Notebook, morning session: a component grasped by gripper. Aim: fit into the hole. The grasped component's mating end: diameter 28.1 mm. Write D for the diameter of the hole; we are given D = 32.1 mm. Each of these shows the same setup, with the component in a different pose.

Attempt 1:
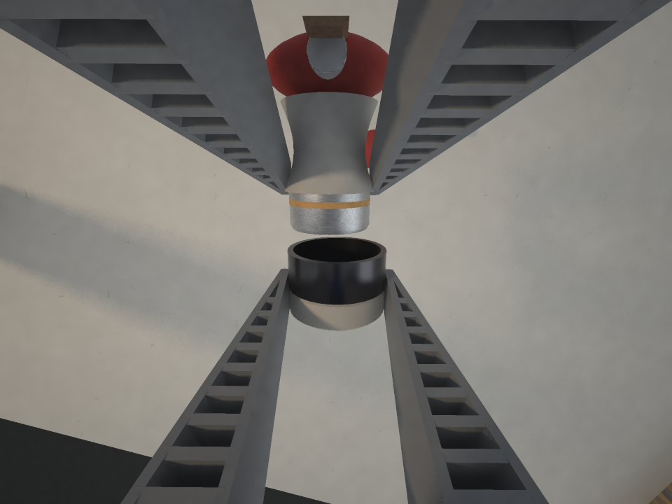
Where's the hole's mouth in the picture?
[337, 248]

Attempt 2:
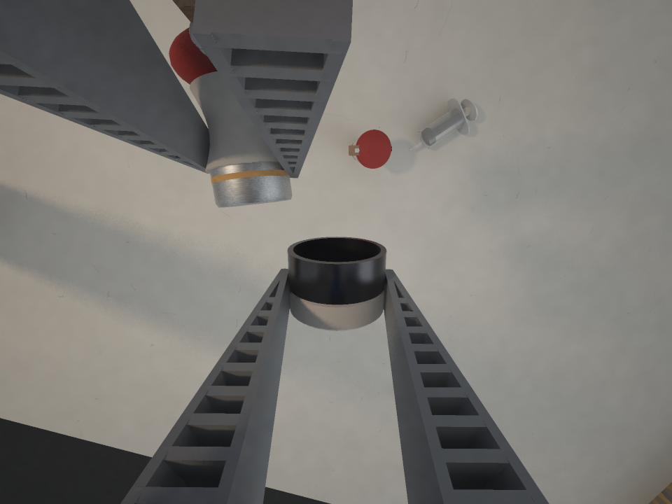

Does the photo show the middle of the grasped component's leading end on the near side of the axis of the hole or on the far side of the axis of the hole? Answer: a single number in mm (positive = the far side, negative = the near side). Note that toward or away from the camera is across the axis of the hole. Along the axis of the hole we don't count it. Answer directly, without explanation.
12.0

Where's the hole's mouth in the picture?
[337, 248]

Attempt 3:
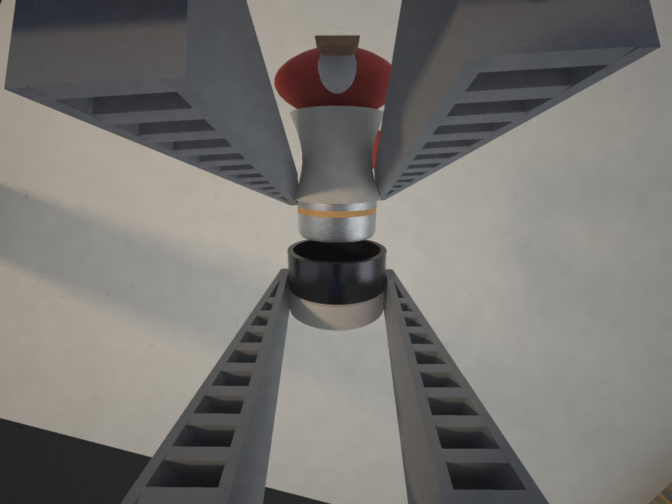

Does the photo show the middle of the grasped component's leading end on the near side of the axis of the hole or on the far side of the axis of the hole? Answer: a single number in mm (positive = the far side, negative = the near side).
1.9

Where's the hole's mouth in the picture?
[337, 248]

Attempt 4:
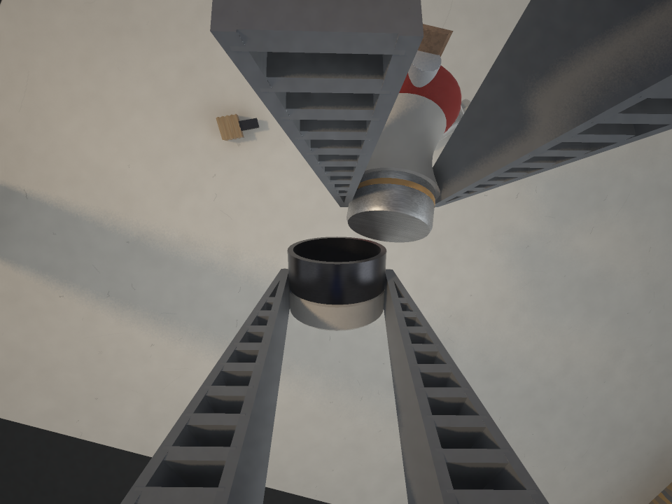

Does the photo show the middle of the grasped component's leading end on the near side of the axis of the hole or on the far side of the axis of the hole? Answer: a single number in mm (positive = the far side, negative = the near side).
-7.4

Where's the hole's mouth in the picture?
[337, 248]
